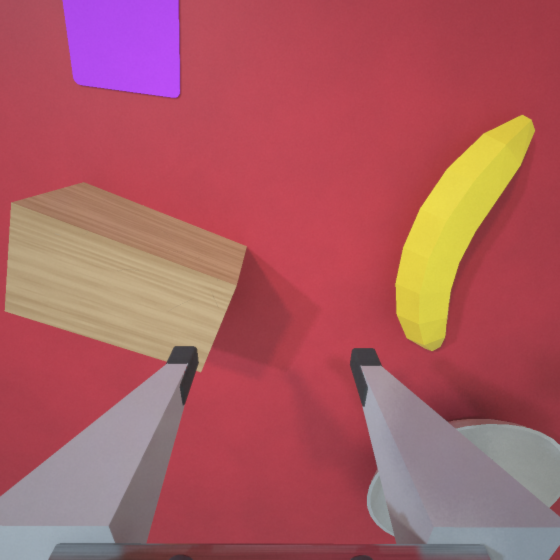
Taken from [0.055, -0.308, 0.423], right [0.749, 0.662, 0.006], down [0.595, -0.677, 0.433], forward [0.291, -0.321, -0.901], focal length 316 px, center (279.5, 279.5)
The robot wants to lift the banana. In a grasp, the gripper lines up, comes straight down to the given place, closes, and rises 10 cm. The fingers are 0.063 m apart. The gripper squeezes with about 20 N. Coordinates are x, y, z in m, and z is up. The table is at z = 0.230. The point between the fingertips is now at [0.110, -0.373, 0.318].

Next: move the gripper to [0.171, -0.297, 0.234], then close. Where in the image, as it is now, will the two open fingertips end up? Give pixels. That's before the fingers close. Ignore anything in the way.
[376, 247] and [475, 249]

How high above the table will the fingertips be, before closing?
0.004 m

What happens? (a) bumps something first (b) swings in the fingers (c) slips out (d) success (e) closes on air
d

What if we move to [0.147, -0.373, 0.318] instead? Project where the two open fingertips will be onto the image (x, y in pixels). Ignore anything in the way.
[266, 398] and [406, 399]

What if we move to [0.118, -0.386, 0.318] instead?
[195, 383] and [340, 384]

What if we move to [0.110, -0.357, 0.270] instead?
[235, 279] and [353, 280]

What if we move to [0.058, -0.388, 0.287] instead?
[102, 274] and [237, 276]

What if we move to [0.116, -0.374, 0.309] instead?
[212, 351] and [354, 353]

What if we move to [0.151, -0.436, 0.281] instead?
[206, 412] and [308, 413]

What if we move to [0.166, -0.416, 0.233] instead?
[252, 355] and [335, 356]

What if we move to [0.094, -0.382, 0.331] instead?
[139, 369] and [309, 370]
